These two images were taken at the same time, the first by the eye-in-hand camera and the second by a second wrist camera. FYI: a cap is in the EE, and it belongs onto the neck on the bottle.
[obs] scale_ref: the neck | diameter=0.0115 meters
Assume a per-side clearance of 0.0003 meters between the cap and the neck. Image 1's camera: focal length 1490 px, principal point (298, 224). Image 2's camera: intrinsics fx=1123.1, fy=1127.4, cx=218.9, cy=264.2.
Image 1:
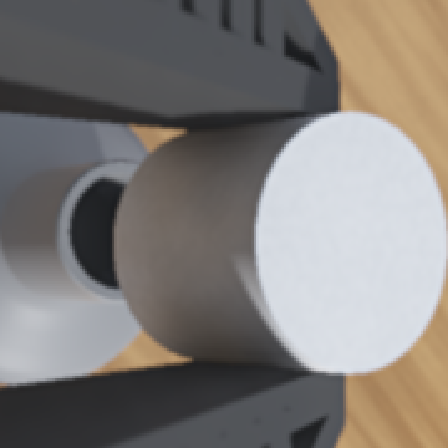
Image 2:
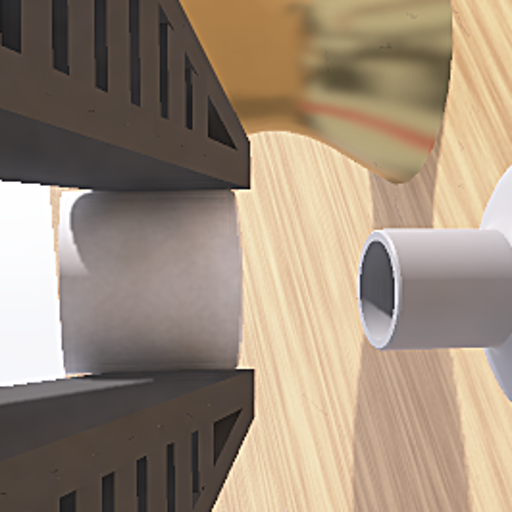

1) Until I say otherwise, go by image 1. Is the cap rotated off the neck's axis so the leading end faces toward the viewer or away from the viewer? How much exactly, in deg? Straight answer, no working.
8 deg toward
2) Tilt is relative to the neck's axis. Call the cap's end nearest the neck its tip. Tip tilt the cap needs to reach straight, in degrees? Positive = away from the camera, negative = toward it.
+8°
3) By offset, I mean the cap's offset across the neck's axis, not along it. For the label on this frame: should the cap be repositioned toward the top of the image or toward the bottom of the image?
Top
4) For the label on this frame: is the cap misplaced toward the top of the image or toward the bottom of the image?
Bottom
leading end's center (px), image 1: (208, 245)
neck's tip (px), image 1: (123, 231)
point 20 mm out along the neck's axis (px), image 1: (252, 226)
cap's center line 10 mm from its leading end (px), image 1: (299, 243)
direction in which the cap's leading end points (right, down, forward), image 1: [-0.66, 0.02, 0.75]
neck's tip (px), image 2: (376, 290)
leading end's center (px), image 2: (234, 279)
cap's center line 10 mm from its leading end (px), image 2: (126, 281)
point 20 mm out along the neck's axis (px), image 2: (169, 294)
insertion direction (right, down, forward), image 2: [0.98, -0.01, 0.22]
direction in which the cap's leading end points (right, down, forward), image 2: [1.00, -0.02, 0.07]
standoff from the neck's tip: 14 mm
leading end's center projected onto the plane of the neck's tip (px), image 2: (376, 276)
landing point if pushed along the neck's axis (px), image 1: (123, 247)
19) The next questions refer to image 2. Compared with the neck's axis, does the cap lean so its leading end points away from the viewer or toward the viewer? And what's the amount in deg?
8 deg toward
